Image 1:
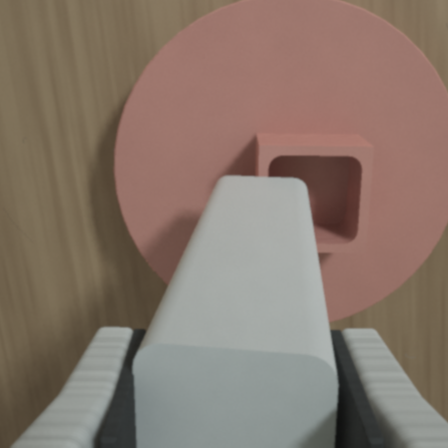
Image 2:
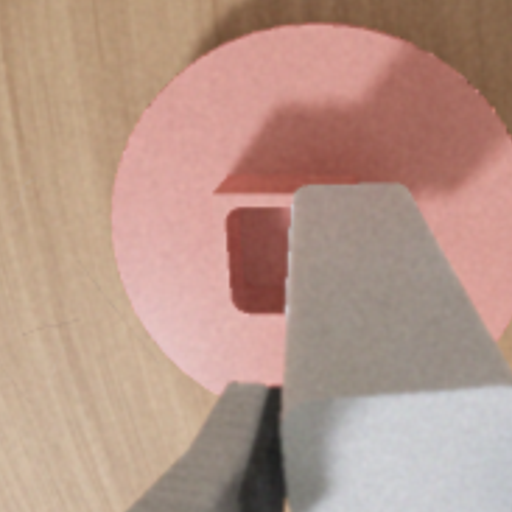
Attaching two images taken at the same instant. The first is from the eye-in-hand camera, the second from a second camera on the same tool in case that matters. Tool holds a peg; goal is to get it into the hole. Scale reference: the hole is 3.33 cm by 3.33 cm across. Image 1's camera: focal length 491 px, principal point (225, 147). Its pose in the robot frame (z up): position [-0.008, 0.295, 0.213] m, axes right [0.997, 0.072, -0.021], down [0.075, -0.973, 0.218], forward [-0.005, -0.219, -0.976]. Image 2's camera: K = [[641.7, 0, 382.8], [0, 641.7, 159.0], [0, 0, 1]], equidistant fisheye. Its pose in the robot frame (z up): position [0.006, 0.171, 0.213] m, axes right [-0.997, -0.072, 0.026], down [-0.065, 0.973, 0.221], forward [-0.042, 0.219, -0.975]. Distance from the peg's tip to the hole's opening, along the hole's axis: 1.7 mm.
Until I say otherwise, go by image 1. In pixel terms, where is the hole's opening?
(313, 200)

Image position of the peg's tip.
(260, 220)

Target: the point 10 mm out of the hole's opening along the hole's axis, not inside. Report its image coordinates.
(318, 209)

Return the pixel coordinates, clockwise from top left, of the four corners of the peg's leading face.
(215, 175), (307, 178), (304, 265), (215, 260)

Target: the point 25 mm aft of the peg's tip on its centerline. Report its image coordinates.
(256, 249)

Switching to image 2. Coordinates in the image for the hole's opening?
(285, 262)

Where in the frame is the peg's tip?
(352, 241)

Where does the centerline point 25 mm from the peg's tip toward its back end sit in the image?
(360, 277)

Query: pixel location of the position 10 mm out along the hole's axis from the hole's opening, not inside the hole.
(280, 276)

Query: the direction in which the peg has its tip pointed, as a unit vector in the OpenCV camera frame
[-0.12, -0.23, 0.97]

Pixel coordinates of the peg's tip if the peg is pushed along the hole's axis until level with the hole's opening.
(352, 239)

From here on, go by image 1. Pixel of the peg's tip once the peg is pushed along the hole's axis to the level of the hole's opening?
(259, 218)

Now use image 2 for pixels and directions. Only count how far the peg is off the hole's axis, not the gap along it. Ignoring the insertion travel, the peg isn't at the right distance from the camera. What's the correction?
Move it farther from the camera.

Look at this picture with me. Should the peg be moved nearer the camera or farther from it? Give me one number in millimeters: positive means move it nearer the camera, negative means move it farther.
-11.0 mm

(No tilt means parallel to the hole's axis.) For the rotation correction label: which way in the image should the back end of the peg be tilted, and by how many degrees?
Left, 5°

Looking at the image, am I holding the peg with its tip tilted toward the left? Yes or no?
Yes
